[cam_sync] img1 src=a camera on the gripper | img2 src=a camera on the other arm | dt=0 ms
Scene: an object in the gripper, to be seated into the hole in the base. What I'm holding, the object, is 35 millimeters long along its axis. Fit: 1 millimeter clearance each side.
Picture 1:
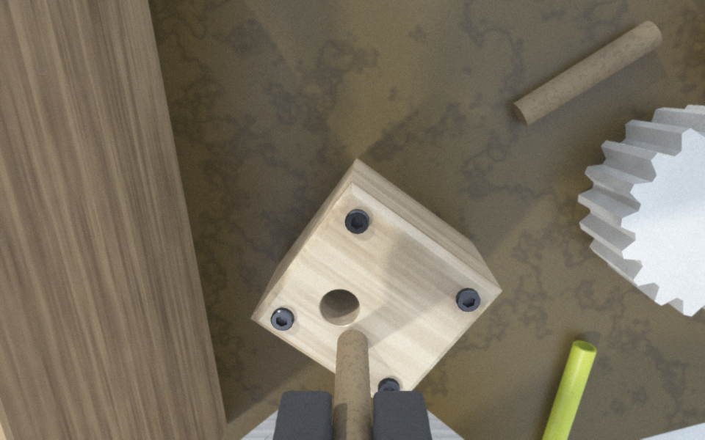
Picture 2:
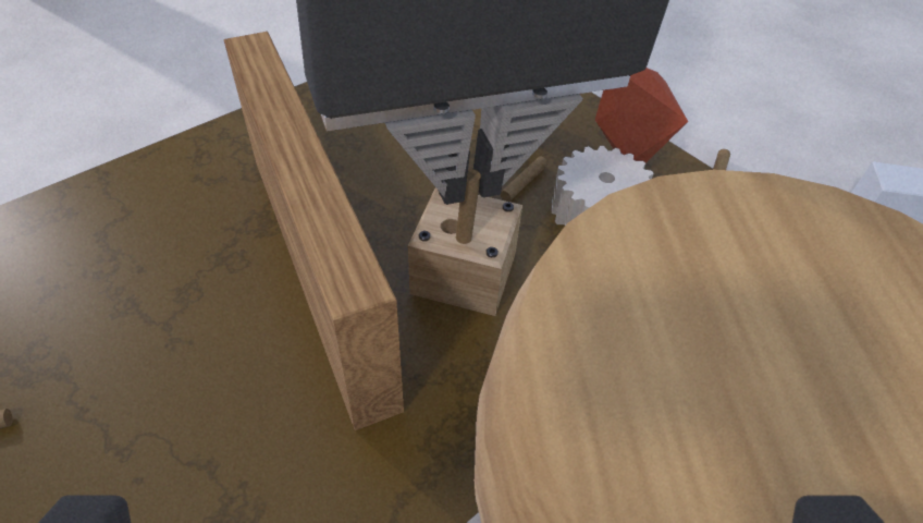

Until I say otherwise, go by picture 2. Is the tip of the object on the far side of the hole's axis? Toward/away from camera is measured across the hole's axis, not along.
No
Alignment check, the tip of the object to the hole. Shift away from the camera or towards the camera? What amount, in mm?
6.7 mm away
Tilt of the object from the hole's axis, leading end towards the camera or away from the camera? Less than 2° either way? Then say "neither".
neither
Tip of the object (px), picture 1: (352, 343)
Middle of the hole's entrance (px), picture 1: (339, 308)
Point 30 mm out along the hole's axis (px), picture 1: (326, 396)
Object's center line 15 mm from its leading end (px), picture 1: (352, 386)
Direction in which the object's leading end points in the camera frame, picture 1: [0.00, -0.30, 0.95]
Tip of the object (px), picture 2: (463, 237)
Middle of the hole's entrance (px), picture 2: (451, 226)
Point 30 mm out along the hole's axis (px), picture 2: (452, 172)
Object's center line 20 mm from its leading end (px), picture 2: (468, 203)
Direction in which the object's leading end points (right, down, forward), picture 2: [-0.08, 0.64, 0.76]
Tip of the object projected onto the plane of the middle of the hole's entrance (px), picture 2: (463, 238)
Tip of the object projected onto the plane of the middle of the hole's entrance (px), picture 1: (352, 342)
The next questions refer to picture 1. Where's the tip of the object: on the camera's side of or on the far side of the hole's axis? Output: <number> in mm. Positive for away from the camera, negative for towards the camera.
8.0
